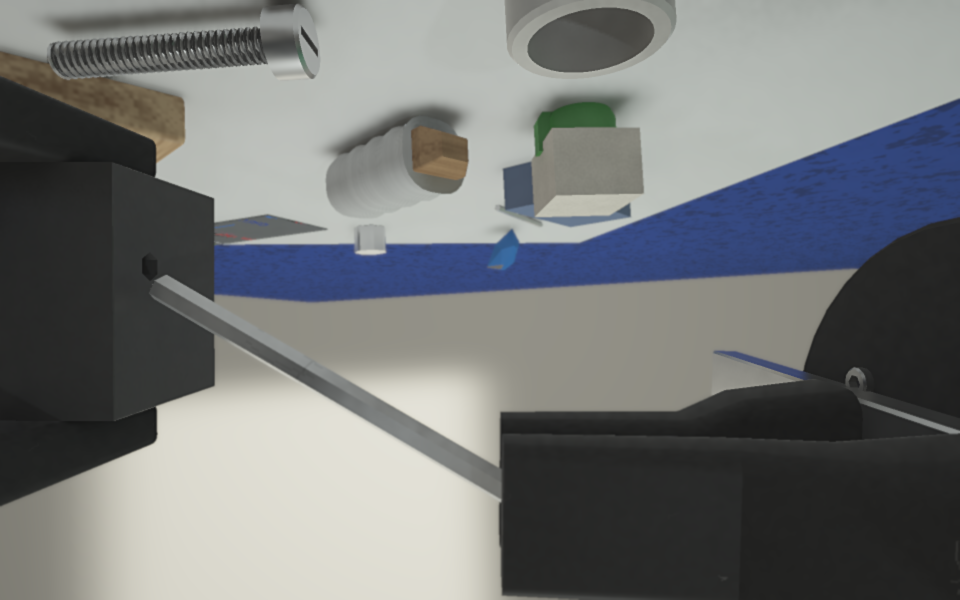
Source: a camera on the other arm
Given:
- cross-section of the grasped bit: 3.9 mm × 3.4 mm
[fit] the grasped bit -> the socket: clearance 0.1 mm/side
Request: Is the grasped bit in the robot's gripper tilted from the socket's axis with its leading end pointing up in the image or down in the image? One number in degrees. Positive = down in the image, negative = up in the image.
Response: -28
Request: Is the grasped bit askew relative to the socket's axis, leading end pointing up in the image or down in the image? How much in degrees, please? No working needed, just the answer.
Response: 28° up
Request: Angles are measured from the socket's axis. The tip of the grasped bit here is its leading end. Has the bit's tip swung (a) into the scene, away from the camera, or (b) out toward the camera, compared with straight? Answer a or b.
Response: a
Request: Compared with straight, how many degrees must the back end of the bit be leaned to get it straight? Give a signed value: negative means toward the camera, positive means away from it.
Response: +8°
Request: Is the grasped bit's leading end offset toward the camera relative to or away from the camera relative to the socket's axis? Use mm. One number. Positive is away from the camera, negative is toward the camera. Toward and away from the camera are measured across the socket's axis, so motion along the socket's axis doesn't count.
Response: -2.0
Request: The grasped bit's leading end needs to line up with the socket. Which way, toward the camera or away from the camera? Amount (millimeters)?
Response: 2.0 mm away
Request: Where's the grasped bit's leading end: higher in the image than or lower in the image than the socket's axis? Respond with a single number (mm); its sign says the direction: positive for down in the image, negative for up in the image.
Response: 2.8
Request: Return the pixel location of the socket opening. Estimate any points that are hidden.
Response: [149, 266]
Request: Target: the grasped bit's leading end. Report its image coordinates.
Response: [159, 286]
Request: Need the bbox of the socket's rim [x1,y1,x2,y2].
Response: [142, 252, 157, 280]
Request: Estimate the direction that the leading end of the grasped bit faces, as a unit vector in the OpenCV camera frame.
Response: [-0.87, -0.48, 0.10]
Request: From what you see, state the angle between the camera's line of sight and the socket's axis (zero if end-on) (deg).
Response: 59
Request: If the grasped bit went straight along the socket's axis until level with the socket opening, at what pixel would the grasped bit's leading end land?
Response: [141, 286]
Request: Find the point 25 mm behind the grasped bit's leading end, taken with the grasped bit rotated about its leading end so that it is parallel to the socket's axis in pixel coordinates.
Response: [336, 286]
